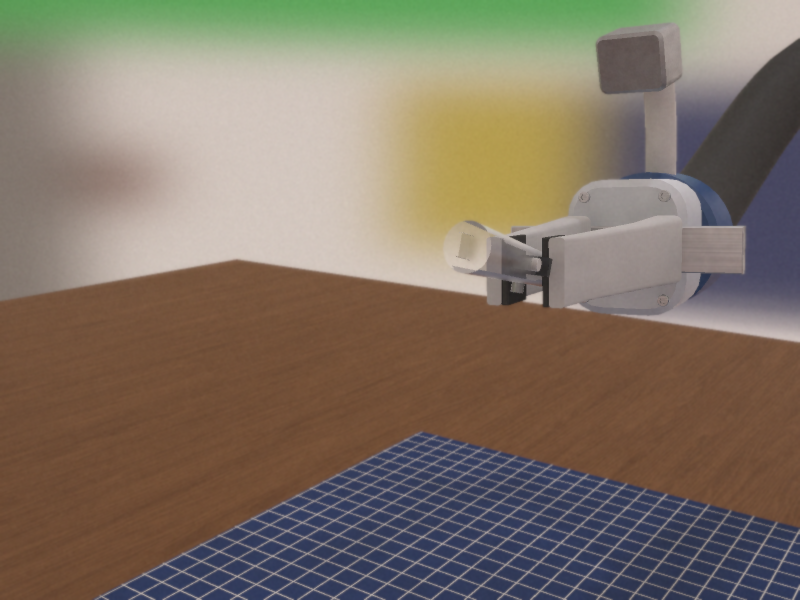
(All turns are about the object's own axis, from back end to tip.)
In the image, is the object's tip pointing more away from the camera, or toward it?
Toward
